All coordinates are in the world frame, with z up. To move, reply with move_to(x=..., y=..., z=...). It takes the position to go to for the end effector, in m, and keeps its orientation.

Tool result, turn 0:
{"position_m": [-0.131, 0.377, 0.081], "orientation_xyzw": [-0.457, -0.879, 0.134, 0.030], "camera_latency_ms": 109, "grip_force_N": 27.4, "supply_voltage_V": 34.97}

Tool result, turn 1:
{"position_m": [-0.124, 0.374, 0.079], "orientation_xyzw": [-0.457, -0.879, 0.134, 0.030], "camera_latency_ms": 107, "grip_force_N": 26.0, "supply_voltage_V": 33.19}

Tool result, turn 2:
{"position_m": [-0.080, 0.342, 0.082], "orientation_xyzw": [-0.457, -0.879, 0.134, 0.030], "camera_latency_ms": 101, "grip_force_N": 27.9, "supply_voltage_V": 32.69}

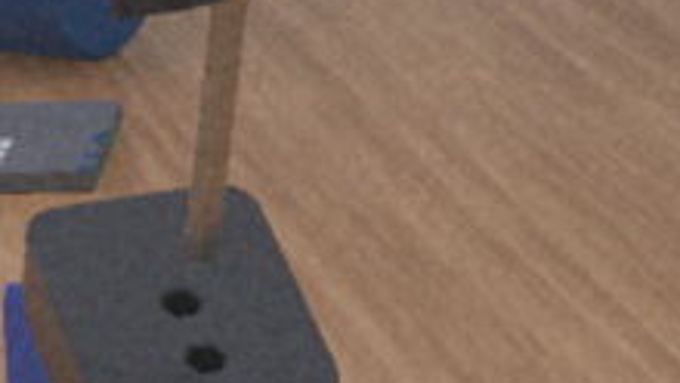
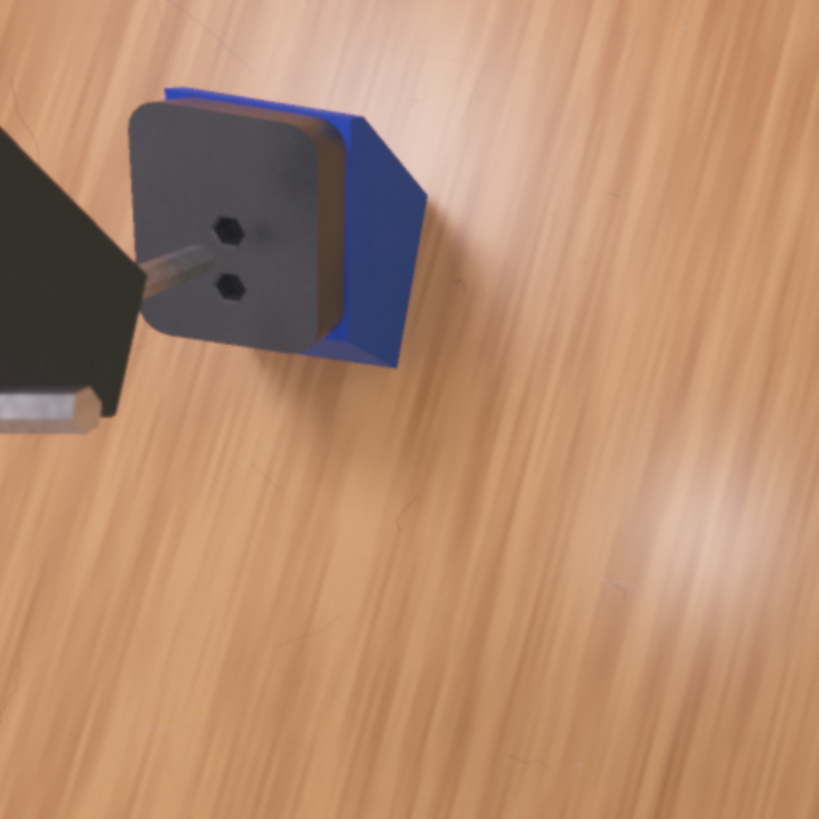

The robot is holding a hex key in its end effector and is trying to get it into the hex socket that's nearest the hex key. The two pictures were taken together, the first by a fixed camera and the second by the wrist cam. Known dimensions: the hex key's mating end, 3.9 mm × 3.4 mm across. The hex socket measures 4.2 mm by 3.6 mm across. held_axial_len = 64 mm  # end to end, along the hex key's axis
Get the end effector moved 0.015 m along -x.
move_to(x=-0.095, y=0.342, z=0.082)
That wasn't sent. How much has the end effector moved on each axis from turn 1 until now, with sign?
[0.044, -0.032, 0.003]
